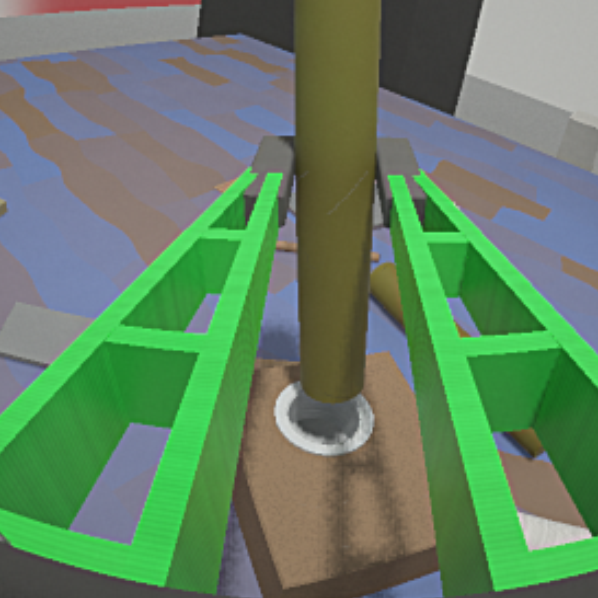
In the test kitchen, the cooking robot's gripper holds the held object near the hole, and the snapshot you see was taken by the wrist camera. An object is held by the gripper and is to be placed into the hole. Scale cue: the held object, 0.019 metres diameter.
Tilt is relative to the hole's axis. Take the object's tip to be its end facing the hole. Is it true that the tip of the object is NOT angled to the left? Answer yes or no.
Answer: yes
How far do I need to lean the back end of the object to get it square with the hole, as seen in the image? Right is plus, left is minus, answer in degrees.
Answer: 10°
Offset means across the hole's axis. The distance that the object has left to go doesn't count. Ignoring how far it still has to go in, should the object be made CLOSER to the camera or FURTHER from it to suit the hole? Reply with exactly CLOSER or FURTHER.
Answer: CLOSER
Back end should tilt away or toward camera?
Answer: toward
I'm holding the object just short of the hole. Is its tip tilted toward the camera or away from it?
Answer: Toward the camera.
